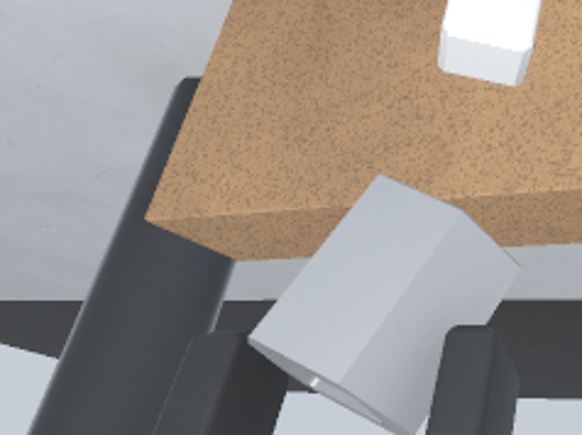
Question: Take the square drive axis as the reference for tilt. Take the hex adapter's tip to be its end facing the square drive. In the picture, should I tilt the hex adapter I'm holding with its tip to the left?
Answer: Yes
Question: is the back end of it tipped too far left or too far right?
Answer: left
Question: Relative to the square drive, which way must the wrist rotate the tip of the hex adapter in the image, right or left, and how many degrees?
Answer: Left, 22 degrees
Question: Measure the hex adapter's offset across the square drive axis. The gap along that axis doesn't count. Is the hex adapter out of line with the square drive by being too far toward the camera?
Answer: No
